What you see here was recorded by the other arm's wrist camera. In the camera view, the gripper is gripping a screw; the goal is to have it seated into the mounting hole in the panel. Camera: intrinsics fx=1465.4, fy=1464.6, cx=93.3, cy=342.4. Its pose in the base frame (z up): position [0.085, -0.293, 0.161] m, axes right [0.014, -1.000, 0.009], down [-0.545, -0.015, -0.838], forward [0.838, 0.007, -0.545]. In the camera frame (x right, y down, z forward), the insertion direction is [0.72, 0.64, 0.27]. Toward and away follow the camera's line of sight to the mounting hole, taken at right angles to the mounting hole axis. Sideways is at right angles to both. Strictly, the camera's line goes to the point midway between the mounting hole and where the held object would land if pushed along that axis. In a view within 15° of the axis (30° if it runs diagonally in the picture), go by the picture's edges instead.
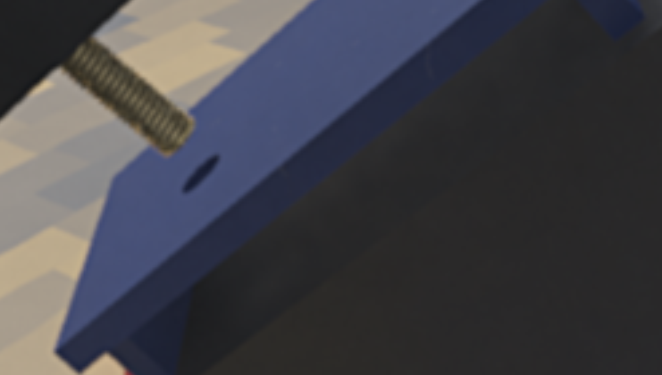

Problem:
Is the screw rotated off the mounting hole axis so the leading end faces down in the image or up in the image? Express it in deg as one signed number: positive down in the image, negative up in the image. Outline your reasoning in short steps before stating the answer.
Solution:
Leading end at (180, 138)
10 mm back along its center line: (86, 61)
If it were straight, that would be at (91, 53)
The difference has a component of 9.5 px down in the image
At about 12.72 px/mm, that's 9.5 / 12.72 = 0.7 mm
Its tail end leans asin(0.7 / 10) = 4° that way, so its leading end points up in the image
Final answer: -4
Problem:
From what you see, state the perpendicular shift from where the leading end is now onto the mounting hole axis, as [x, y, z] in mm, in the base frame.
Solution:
[26.7, 4.1, -8.6]
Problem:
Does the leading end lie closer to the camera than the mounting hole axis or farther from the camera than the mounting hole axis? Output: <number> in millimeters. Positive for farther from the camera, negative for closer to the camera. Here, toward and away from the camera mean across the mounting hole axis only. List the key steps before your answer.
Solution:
Leading end at (180, 138), mounting hole at (200, 173)
Gap along the axis ≈ 10.6 mm
Pushed straight in, it lands at (269, 224)
Its miss has a component of 84.0 px closer to the camera
Scale that way ≈ 2.97 px/mm
Offset = 84.0 / 2.97 = 28.3 mm
Final answer: -28.3
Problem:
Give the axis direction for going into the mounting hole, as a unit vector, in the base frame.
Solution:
[-0.11, -0.73, -0.68]
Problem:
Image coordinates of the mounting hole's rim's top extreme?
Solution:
(219, 154)
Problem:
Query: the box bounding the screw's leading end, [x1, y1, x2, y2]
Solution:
[163, 118, 196, 158]
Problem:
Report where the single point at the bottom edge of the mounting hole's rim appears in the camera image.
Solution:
(182, 193)
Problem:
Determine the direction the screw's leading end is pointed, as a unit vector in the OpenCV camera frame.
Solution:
[0.76, 0.56, 0.33]
